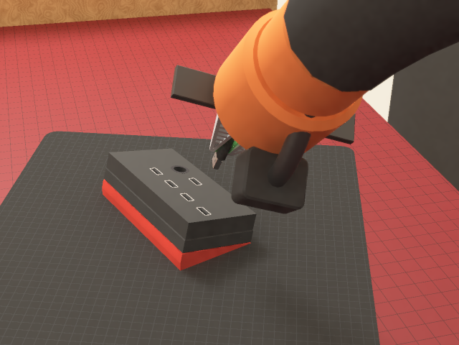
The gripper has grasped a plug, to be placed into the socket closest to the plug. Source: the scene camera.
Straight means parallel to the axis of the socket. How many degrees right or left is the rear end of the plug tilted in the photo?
10.9° right.

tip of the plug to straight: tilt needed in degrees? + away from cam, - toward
-15.9°

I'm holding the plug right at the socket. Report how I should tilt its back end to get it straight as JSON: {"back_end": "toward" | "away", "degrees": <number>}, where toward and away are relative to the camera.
{"back_end": "away", "degrees": 15.9}

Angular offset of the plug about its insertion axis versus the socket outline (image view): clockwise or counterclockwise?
clockwise

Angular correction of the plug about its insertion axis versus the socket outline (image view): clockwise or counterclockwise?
counterclockwise
